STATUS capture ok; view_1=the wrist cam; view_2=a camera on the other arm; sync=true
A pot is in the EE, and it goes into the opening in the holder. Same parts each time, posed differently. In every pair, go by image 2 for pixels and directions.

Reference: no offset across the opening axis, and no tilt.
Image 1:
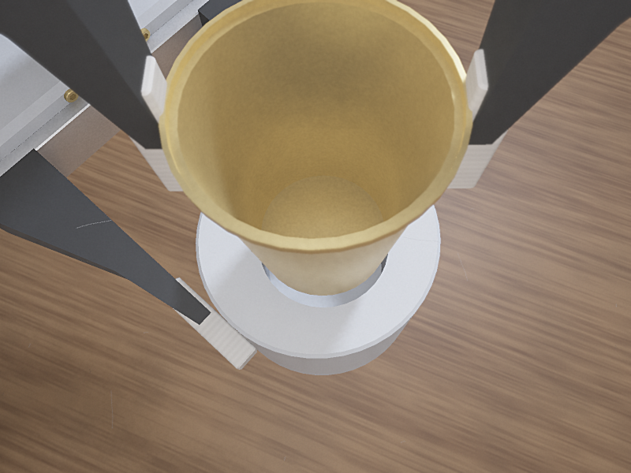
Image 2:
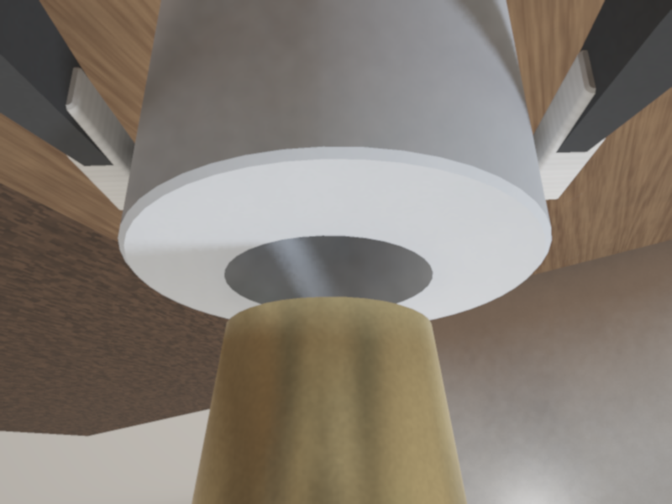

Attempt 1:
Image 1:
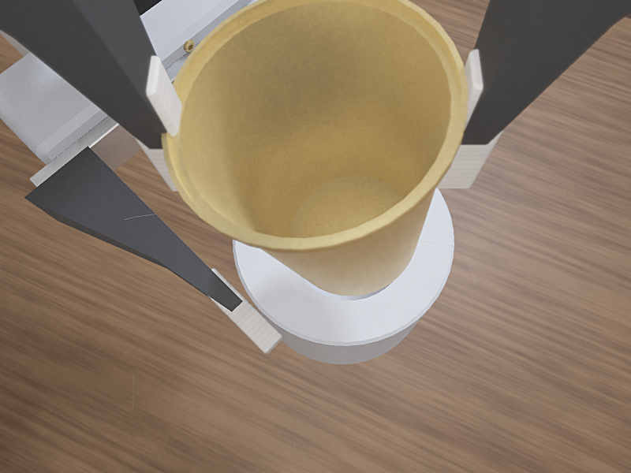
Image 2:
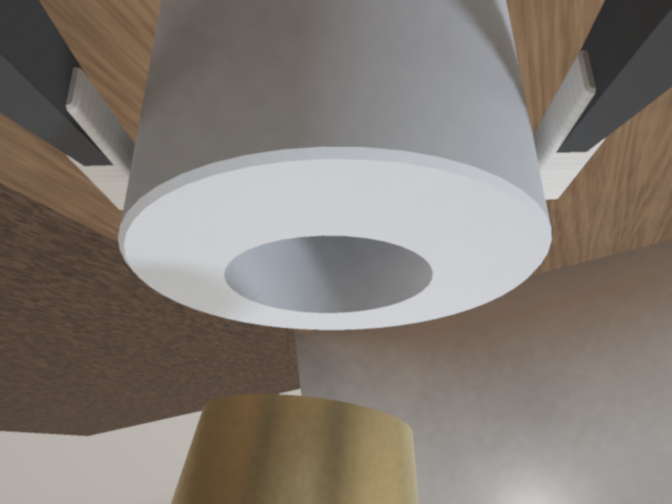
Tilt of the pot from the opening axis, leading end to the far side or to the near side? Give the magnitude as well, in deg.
6.3° to the far side
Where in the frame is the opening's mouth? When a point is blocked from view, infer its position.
(328, 281)
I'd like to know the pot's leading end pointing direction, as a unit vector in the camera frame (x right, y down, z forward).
[0.10, -0.85, 0.51]

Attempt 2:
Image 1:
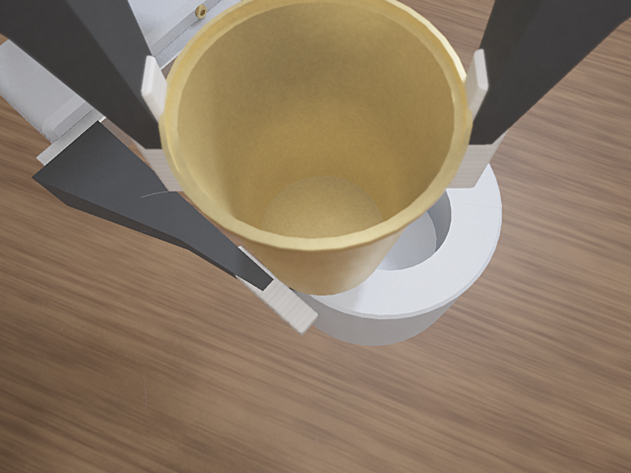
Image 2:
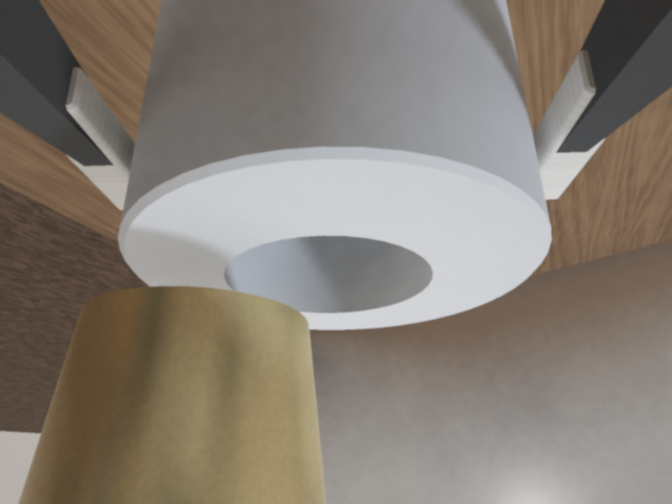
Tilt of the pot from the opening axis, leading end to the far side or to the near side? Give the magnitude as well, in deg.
0.1° to the near side
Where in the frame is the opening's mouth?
(328, 281)
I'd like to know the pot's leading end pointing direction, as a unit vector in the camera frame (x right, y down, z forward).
[-0.01, -0.91, 0.42]

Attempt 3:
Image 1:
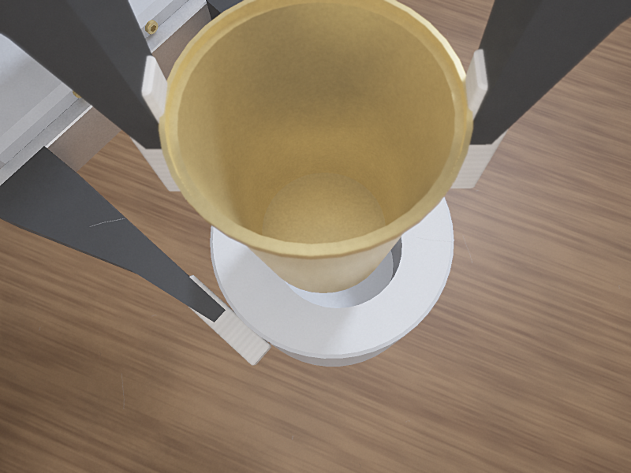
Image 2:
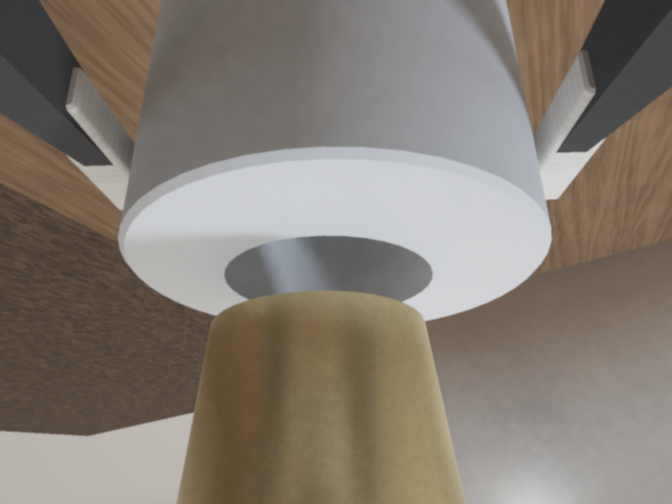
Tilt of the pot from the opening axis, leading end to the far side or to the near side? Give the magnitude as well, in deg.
1.6° to the far side
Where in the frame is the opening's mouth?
(328, 281)
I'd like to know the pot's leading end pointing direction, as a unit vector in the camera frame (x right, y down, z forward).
[-0.03, -0.90, 0.44]
